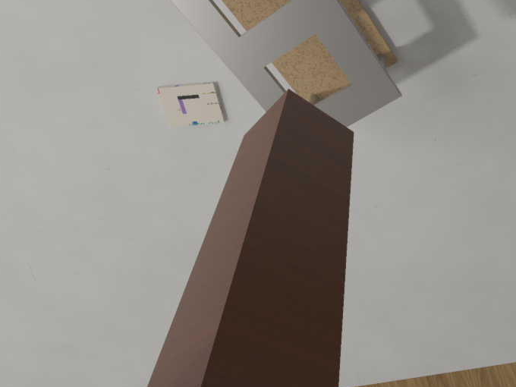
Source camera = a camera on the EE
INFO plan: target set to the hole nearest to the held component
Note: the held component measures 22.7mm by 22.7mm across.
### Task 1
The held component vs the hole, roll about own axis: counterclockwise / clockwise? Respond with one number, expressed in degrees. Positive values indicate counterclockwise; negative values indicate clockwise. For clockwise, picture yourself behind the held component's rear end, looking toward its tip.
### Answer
+15
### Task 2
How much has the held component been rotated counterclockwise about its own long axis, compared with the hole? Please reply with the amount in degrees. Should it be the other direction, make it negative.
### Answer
+15
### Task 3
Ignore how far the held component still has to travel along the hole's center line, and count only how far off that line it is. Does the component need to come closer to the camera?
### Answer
No.
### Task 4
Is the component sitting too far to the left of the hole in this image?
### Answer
No
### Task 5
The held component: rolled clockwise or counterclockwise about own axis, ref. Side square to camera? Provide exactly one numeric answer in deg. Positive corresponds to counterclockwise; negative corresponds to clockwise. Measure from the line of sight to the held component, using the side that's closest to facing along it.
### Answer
-26
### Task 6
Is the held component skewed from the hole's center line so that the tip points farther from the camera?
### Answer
No
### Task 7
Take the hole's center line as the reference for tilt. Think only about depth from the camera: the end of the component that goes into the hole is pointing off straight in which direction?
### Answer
Toward the camera
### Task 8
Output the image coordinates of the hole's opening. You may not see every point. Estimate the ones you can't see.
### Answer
(308, 76)
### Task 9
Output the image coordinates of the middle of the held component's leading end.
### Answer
(299, 130)
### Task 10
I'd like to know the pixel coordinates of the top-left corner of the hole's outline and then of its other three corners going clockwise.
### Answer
(263, 67), (315, 33), (352, 84), (302, 115)
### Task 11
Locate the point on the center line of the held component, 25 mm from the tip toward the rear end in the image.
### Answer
(283, 200)
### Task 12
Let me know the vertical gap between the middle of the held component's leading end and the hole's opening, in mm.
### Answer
49.7
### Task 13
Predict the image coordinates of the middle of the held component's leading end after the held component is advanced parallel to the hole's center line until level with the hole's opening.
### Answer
(317, 68)
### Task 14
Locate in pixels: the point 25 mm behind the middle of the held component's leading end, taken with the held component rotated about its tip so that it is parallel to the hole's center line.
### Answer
(283, 185)
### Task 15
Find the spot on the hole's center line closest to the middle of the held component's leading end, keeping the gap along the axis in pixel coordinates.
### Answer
(286, 141)
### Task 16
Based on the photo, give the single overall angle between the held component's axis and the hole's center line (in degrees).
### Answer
11
